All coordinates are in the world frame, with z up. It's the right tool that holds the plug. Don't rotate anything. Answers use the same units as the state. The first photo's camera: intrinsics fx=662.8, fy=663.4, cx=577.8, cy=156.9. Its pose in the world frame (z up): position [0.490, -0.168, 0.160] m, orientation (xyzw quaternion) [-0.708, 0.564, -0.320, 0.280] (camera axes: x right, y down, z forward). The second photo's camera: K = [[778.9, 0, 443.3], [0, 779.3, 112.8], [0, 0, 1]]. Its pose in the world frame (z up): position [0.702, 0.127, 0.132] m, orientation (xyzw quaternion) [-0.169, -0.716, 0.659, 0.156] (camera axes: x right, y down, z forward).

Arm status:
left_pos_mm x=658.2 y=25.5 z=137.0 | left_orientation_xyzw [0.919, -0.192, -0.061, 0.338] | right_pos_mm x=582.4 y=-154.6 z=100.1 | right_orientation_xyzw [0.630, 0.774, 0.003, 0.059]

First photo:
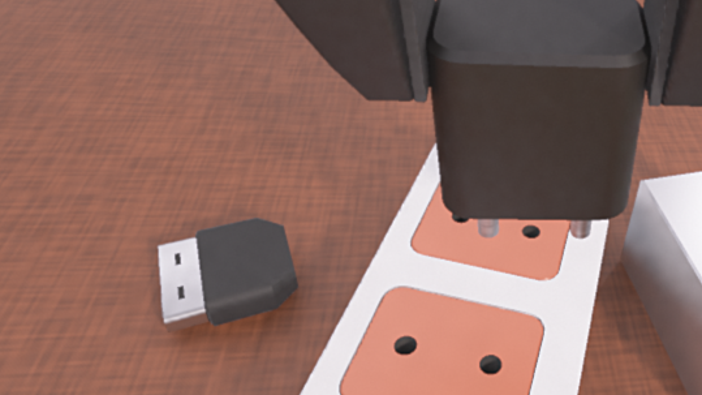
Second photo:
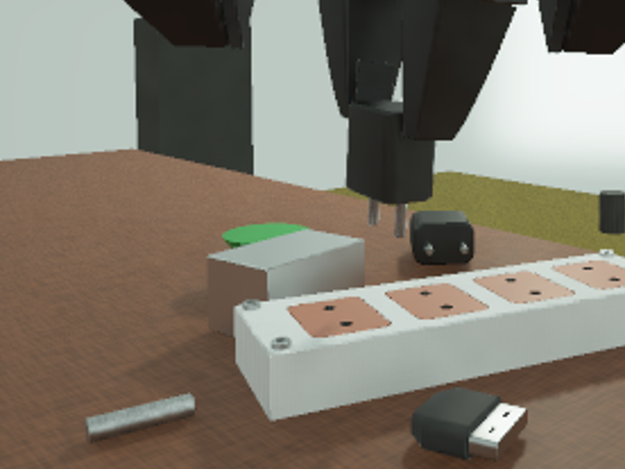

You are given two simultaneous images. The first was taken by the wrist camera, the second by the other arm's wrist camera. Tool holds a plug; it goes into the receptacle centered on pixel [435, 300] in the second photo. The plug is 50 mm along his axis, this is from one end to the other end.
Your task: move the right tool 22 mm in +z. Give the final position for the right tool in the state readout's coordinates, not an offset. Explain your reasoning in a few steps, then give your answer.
Now at x=582.4 y=-154.6 z=100.1
Move by x=0.0 y=0.0 z=22.0
x: 582.4 + 0.0 = 582.4
y: -154.6 + 0.0 = -154.6
z: 100.1 + 22.0 = 122.1
Answer: x=582.4 y=-154.6 z=122.1
